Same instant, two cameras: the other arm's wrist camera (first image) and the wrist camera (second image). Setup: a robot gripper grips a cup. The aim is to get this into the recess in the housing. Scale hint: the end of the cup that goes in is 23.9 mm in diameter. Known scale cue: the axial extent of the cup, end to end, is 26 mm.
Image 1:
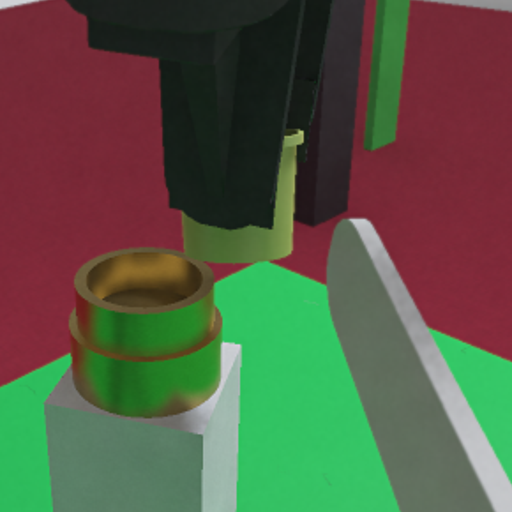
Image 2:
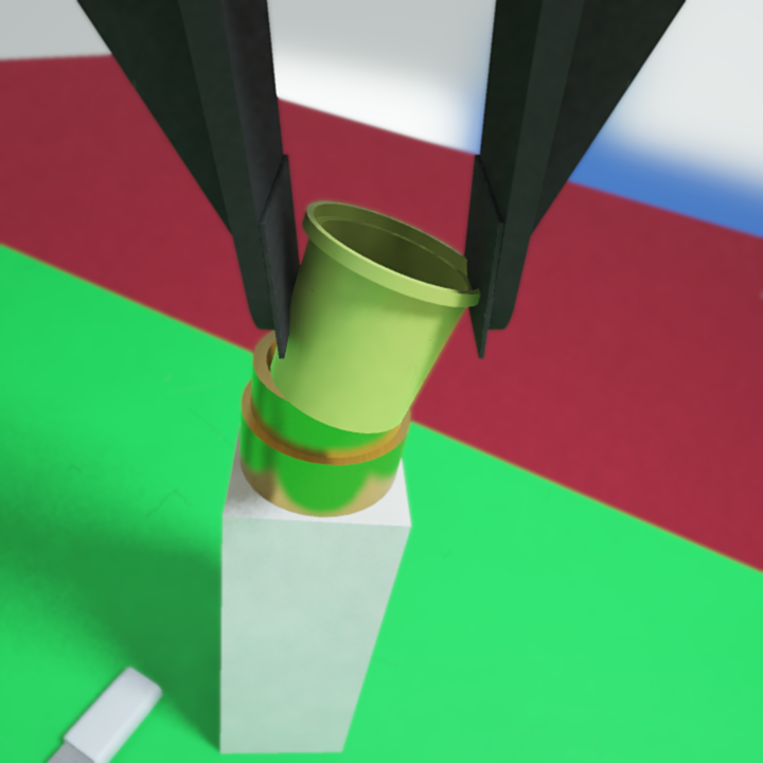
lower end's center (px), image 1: (237, 251)
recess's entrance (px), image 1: (143, 278)
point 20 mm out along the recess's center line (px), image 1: (142, 202)
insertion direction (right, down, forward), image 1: [0.06, 0.89, 0.44]
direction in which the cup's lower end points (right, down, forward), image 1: [0.06, 0.97, 0.22]
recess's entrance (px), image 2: (334, 362)
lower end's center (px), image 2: (339, 387)
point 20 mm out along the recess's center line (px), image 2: (346, 277)
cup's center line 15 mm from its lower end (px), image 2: (372, 310)
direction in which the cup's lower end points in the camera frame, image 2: [-0.38, 0.80, 0.46]
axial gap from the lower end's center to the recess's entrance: 10.7 mm
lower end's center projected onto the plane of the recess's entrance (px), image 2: (332, 433)
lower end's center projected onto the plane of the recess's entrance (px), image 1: (236, 292)

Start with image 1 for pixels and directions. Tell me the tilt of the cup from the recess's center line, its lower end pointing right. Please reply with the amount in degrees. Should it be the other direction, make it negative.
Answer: +2

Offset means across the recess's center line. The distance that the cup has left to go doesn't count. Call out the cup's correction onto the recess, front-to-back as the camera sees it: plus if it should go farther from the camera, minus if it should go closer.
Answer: +6.5 mm

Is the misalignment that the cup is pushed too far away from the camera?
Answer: No

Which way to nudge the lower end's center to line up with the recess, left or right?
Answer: left

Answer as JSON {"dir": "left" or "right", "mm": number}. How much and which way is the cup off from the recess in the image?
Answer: {"dir": "right", "mm": 21.7}

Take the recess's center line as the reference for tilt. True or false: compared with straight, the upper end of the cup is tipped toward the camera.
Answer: False

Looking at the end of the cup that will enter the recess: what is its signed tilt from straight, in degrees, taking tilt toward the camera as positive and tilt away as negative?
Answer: 14°
